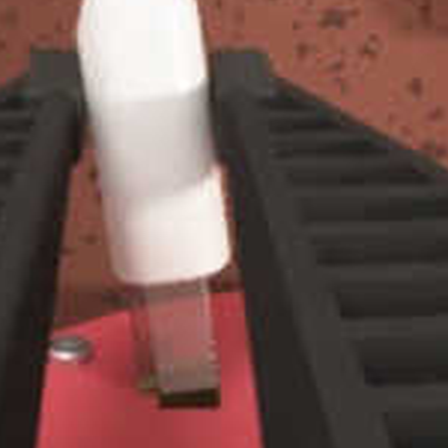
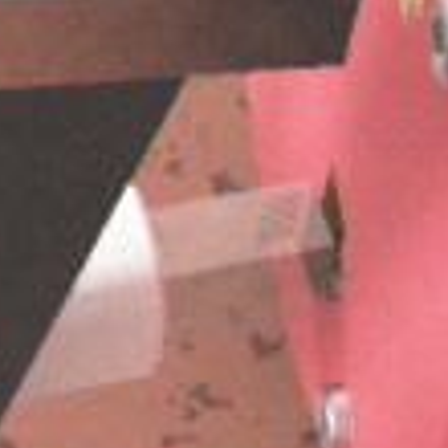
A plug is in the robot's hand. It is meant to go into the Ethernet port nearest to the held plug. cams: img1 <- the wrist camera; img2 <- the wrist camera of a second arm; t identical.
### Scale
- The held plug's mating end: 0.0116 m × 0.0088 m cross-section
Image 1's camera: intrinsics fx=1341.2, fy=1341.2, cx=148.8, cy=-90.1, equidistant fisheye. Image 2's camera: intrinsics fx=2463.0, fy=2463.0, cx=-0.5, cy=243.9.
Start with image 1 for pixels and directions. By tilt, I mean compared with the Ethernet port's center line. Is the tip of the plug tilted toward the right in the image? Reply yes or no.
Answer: yes
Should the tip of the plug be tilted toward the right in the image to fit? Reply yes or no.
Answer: no
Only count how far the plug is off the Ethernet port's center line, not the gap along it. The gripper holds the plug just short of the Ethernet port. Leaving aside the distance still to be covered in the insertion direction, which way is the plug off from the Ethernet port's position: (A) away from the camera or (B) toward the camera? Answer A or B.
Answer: A
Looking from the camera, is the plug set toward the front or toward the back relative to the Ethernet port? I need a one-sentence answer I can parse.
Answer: It is set toward the back.
